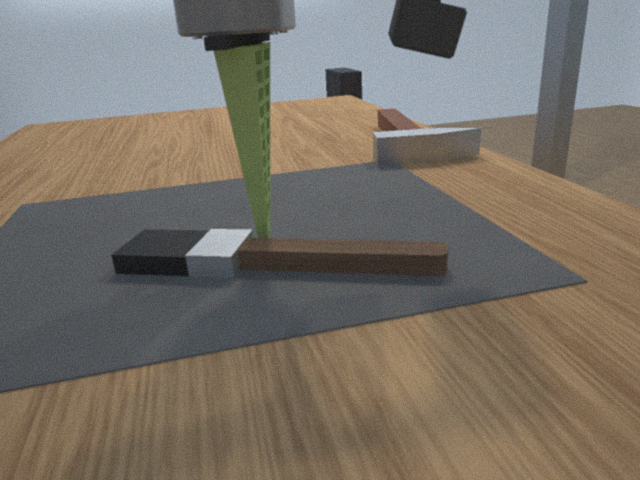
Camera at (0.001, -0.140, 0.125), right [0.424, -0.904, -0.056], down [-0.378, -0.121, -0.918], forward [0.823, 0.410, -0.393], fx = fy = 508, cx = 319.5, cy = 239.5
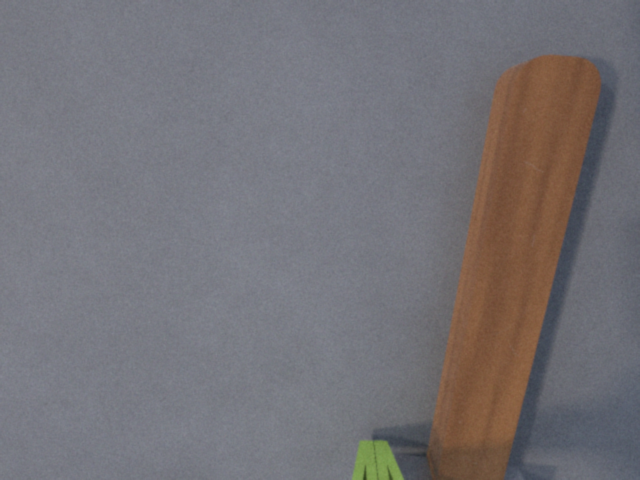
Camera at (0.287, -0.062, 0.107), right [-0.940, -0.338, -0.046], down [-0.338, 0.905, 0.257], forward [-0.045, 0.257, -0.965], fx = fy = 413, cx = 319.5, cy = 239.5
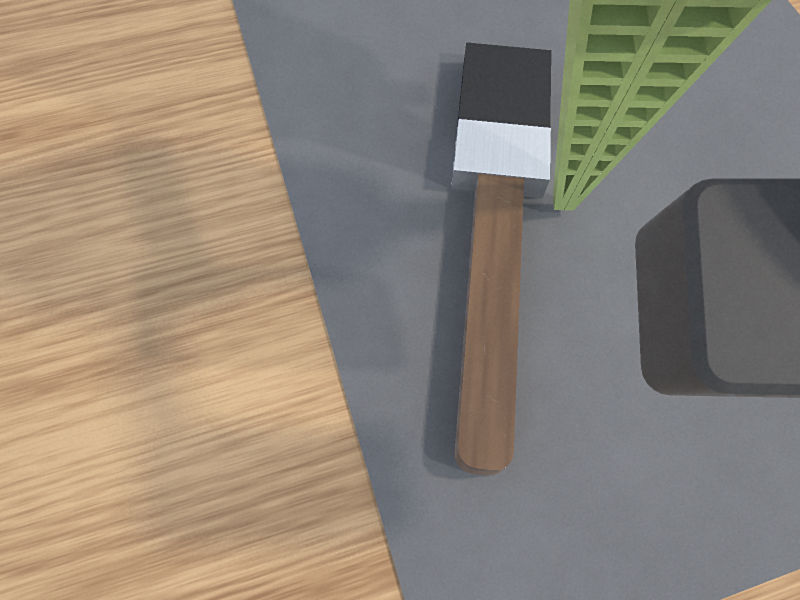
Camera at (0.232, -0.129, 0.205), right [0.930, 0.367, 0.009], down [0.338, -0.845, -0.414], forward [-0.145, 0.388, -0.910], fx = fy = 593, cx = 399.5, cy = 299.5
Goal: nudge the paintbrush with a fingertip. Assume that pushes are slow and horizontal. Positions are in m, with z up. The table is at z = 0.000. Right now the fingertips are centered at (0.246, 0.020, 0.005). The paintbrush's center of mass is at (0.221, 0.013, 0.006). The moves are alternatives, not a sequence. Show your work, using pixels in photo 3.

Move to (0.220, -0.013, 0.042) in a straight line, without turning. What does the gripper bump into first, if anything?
Path of the gripper's tip: (563, 203) to (490, 195)
Height above the table: 0.005 m to 0.042 m
Nothing is in the way.
Answer: Nothing

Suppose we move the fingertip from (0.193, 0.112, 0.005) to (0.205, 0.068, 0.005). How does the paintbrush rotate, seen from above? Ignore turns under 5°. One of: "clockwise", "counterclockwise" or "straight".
Center of mass: (498, 196)
Path: (504, 17) to (502, 90)
The line of the push goes through the center of mass.
That leaves almost no lever to turn it.
Answer: straight

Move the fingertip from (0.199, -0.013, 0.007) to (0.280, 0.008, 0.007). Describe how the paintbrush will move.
Center of mass: (498, 196)
Path: (426, 229) to (642, 252)
Looking along the push, its line passes 0.019 m right of the center of mass.
Pushing on the right turns it counterclockwise.
Answer: It slides, and turns counterclockwise by about 45° (seen from above).
